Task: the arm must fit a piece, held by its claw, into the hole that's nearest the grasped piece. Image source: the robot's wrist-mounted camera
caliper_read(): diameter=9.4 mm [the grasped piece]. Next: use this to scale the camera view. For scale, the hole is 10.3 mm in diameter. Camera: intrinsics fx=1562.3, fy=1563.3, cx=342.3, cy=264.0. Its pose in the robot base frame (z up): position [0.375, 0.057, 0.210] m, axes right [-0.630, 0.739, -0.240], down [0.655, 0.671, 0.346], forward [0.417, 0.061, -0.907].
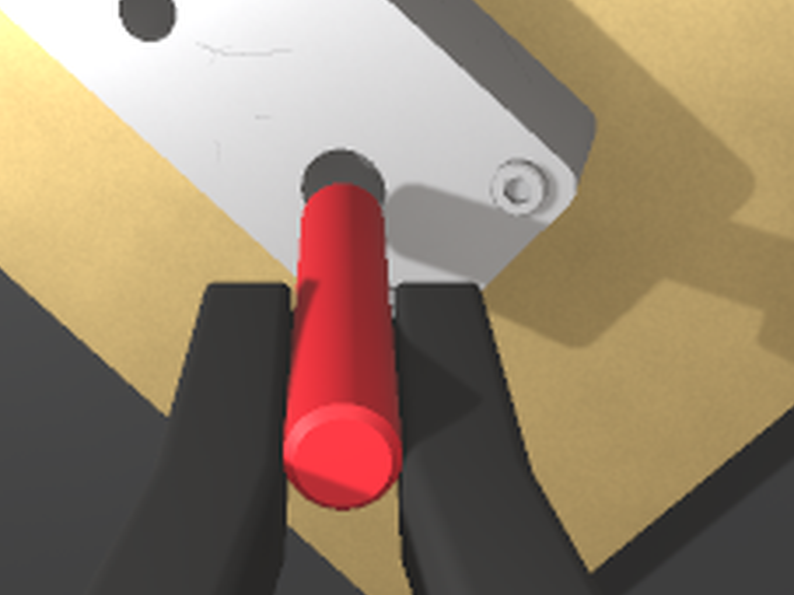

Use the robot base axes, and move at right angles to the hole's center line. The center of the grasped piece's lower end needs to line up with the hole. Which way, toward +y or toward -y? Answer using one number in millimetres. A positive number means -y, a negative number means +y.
2.0
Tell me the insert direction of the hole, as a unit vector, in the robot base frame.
[0.00, 0.00, -1.00]
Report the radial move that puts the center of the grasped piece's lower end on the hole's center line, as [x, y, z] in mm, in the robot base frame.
[0.5, -2.0, 0.0]
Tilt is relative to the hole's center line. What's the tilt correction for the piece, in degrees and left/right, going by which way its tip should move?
13.9° right
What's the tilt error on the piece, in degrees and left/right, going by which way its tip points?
13.9° left
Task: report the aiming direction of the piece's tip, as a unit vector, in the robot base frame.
[0.16, -0.18, -0.97]
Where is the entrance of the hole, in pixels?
[343, 191]
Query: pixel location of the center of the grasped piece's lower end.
[342, 220]
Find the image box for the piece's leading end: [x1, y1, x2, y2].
[309, 188, 376, 252]
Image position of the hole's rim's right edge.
[385, 194]
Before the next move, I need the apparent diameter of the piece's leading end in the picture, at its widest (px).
67
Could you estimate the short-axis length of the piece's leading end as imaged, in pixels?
63
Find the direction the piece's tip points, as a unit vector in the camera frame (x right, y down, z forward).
[0.00, -0.35, 0.94]
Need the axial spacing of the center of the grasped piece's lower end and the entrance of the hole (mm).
7.6
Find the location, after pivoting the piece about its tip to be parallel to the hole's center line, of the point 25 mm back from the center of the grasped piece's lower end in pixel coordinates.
[282, 302]
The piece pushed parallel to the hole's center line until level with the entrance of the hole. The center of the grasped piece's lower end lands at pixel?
[358, 199]
